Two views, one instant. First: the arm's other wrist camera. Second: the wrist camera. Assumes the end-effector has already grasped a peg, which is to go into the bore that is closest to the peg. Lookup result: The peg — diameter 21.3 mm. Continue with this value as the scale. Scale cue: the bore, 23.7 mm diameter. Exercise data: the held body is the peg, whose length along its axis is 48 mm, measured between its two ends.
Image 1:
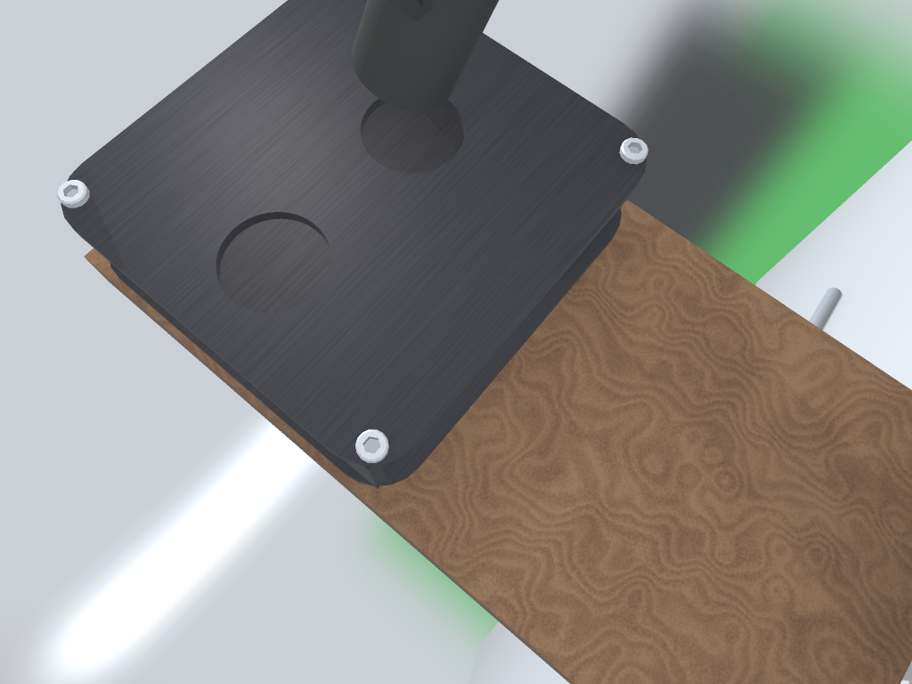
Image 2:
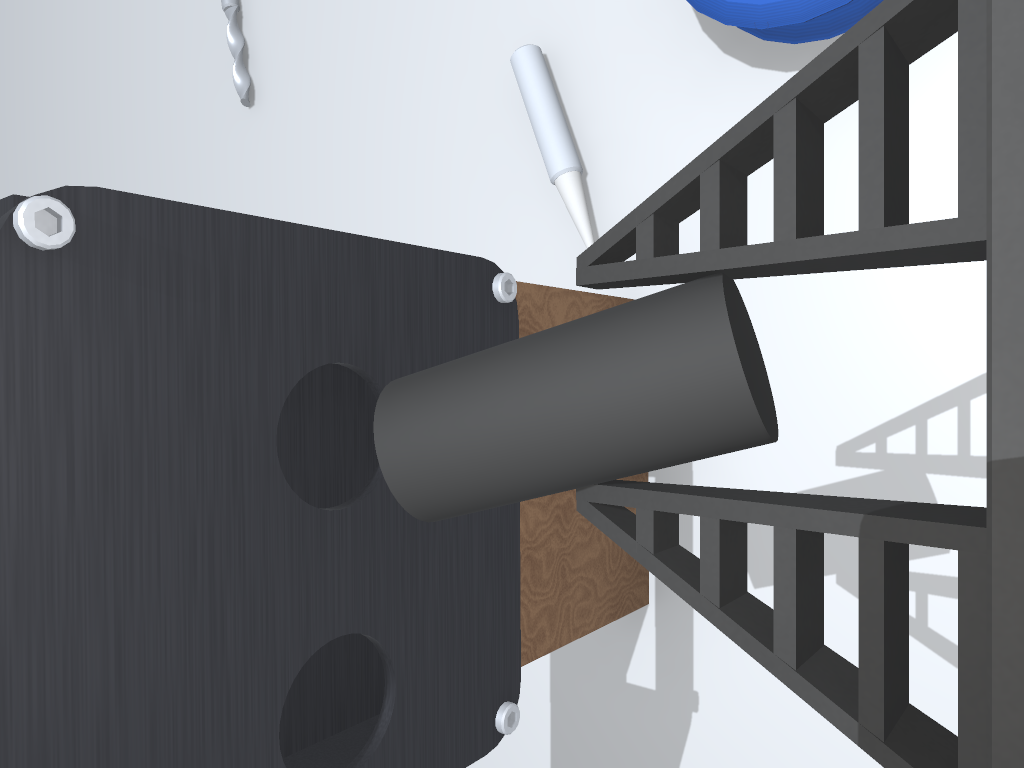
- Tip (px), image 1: (403, 69)
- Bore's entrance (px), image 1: (412, 129)
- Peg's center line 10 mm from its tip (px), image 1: (419, 29)
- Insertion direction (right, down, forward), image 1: [-0.03, 0.37, 0.93]
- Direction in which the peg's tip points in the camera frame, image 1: [-0.37, 0.40, 0.84]
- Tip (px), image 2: (419, 448)
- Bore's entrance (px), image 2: (339, 436)
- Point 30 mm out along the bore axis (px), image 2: (481, 445)
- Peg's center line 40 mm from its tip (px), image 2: (686, 373)
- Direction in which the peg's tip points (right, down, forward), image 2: [-0.87, 0.27, 0.41]
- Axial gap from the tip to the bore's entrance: 18.8 mm
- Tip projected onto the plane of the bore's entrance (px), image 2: (335, 442)
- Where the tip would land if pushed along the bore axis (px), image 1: (407, 130)
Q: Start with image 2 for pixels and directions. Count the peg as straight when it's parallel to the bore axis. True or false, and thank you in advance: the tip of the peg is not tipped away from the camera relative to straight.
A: True
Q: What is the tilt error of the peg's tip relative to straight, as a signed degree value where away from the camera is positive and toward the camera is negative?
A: -11°
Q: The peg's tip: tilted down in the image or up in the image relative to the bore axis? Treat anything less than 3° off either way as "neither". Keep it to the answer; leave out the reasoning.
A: Down
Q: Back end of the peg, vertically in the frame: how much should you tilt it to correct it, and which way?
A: 17°, down
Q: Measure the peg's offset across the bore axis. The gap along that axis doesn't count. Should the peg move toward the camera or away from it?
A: away
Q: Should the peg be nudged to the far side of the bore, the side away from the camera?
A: Yes
